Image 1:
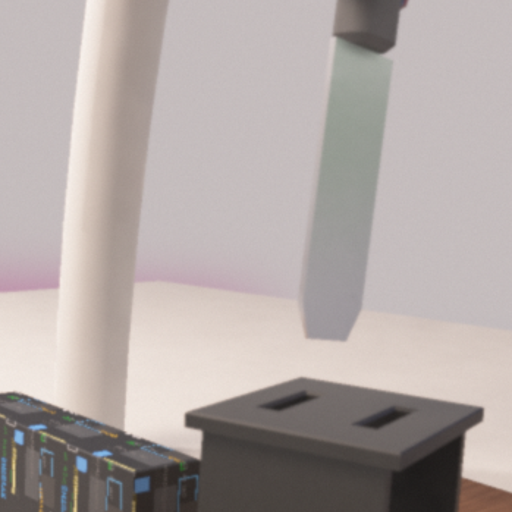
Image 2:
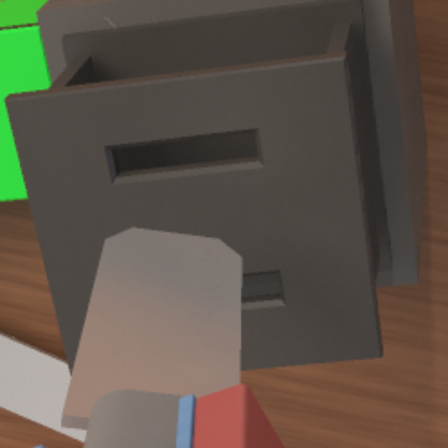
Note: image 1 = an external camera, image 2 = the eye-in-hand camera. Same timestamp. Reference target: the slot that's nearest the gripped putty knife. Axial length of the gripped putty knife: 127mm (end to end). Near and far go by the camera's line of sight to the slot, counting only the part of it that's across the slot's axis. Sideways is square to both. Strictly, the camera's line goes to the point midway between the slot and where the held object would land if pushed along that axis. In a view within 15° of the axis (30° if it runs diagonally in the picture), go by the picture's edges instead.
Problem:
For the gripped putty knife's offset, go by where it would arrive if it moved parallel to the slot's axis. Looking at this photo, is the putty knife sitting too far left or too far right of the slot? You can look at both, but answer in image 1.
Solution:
It's sitting too far right.
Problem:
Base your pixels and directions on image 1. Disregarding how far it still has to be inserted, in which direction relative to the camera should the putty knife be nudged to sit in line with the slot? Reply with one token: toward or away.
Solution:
away
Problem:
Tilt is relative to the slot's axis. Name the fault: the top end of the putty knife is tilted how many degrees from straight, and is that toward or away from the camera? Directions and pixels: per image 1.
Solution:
6 degrees away from the camera
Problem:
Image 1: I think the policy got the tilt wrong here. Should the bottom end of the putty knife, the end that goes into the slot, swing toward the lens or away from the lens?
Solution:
away
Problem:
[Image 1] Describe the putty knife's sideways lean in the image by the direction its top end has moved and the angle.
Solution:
Right, 3°
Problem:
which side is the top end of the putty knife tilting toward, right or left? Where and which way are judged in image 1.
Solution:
right
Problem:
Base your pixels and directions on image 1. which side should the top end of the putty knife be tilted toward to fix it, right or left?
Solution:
left
